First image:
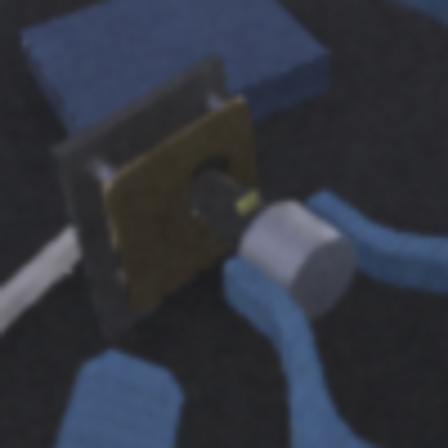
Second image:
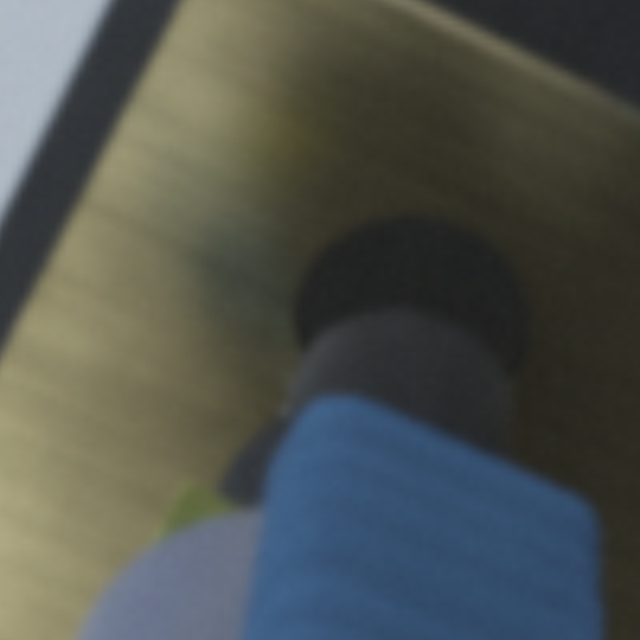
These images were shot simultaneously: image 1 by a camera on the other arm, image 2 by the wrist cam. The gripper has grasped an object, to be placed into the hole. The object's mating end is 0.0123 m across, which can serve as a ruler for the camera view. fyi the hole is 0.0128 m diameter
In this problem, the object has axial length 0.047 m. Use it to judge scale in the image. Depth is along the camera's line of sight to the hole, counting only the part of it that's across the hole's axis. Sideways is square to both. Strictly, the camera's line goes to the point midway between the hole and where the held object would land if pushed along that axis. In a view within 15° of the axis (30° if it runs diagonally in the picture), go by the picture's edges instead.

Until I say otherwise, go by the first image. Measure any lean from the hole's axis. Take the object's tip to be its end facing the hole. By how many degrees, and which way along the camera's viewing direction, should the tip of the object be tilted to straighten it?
5° toward the camera

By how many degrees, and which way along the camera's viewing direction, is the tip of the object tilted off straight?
5° away from the camera

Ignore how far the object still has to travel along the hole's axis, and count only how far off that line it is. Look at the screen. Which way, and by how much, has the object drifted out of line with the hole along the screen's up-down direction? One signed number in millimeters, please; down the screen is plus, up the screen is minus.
+4.1 mm
